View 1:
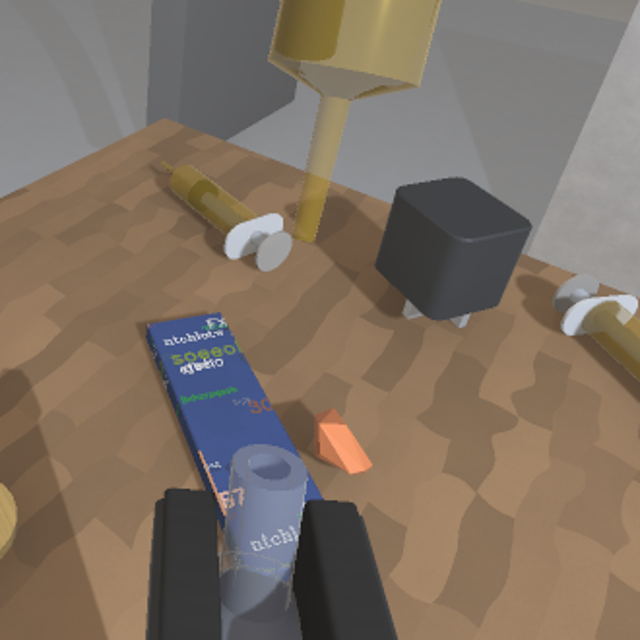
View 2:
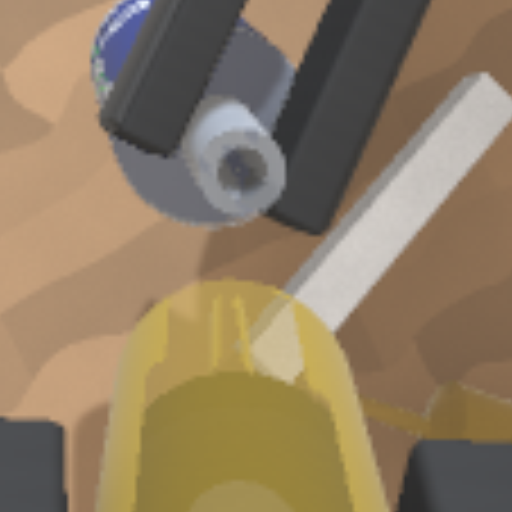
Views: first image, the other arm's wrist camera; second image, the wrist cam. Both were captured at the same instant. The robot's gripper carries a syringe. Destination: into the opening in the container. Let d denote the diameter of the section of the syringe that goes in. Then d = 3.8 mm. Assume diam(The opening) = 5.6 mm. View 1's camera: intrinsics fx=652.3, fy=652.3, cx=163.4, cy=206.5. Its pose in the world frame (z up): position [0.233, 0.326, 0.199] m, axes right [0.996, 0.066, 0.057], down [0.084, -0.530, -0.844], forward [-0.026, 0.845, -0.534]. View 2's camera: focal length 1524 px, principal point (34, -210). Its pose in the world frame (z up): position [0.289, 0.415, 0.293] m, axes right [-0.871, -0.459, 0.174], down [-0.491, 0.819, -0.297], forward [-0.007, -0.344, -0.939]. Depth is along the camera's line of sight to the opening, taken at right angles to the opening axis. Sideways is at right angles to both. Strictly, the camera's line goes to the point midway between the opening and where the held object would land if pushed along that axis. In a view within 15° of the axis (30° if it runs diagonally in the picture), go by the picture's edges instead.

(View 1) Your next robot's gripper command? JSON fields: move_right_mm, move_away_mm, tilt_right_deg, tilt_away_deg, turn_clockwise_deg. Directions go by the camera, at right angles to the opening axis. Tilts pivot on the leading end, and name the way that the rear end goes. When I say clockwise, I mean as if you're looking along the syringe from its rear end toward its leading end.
{"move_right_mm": -0.5, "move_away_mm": -8.3, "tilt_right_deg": -6, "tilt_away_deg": -4, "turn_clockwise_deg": 0}
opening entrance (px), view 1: (269, 466)
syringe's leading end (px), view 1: (302, 238)
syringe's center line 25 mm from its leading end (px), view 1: (347, 46)
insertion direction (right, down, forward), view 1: [-0.08, 0.97, 0.23]
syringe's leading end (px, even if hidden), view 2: (228, 311)
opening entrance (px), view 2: (242, 172)
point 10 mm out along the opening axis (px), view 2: (257, 194)
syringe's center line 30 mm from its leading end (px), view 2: (236, 443)
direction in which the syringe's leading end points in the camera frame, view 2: [0.11, 0.02, 0.99]
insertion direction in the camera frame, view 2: [-0.02, 0.02, 1.00]
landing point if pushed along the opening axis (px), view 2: (190, 227)
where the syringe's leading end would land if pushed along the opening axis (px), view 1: (277, 432)
